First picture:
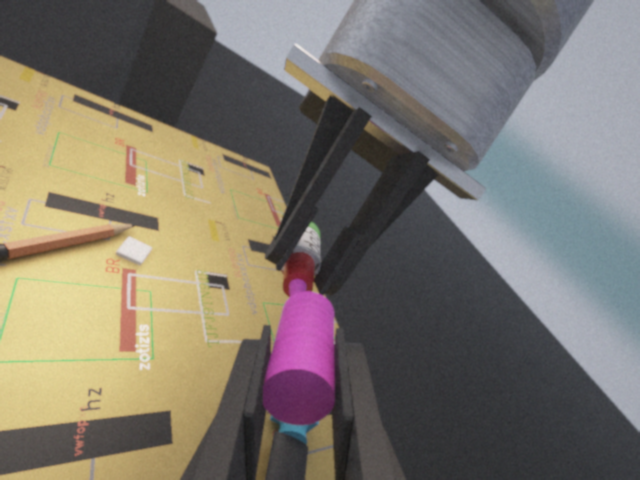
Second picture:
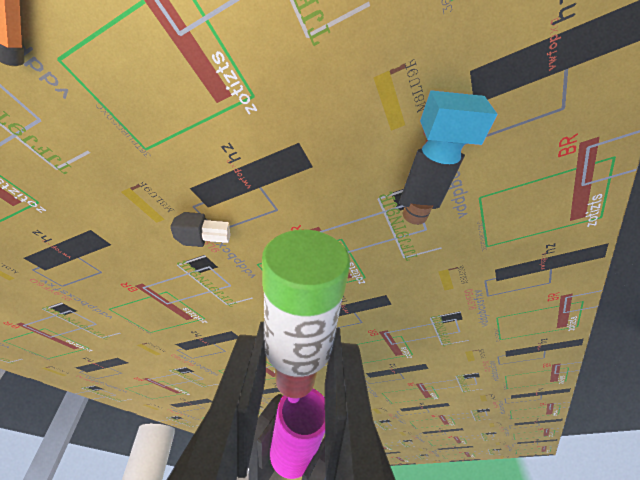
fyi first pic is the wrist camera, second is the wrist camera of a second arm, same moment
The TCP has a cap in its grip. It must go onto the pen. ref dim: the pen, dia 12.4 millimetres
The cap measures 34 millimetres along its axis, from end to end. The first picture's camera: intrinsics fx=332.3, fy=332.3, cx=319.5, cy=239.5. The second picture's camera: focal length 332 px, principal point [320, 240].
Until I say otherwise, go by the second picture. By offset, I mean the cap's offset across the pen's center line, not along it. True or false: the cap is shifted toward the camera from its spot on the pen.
True
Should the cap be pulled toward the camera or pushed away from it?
pushed
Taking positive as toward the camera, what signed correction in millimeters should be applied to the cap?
-1.8 mm
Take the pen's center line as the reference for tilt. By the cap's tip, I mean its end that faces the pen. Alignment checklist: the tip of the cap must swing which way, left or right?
left
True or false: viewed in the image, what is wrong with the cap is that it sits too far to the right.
True
